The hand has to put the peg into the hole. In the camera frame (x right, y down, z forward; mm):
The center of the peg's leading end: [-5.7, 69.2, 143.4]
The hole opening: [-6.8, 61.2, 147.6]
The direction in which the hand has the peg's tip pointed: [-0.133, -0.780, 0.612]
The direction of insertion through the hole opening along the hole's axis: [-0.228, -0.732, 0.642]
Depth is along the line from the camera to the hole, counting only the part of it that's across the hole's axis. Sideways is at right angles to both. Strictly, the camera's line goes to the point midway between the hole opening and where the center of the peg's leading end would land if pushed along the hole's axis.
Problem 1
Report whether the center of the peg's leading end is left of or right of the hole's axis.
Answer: left
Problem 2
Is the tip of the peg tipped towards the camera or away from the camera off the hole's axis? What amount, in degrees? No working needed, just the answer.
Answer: towards, 3°
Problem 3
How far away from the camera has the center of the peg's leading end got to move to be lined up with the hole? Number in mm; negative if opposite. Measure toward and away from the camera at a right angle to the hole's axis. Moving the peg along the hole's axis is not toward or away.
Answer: -2.1
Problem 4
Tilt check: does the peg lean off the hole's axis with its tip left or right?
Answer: right
